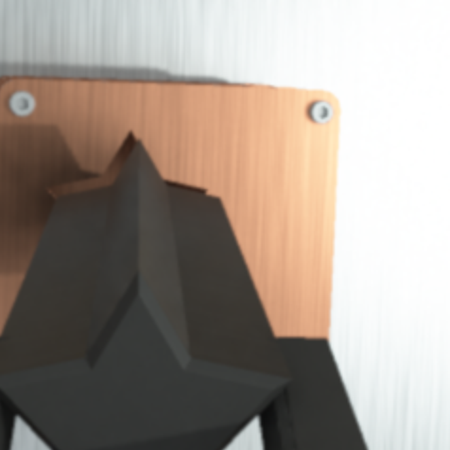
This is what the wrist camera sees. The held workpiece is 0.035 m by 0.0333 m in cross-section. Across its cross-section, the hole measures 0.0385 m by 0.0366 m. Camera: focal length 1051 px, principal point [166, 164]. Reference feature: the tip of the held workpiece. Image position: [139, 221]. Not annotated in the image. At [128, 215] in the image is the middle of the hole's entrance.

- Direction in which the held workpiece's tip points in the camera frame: [-0.02, -0.16, 0.99]
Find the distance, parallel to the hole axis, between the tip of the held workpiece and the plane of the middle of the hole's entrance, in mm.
Hard to tell from nearly end-on: roughly 0 to 25 mm. A look from the side would help.
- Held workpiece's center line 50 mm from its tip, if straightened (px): [192, 266]
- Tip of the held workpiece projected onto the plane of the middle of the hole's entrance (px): [125, 209]
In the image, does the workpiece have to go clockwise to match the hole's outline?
Yes.
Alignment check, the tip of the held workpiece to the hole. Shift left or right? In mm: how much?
Right, 1 mm
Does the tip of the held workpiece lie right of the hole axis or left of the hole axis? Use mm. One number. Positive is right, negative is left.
-1
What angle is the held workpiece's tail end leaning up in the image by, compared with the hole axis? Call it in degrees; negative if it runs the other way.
-3
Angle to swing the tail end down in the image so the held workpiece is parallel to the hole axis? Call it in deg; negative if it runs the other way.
-3
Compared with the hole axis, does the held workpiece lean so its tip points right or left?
Right
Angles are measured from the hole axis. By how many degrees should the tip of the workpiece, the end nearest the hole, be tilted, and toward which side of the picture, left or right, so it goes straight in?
11° to the left
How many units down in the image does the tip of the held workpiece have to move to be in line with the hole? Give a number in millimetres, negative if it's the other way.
1
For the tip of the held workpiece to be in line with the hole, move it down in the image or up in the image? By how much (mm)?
Down, 1 mm
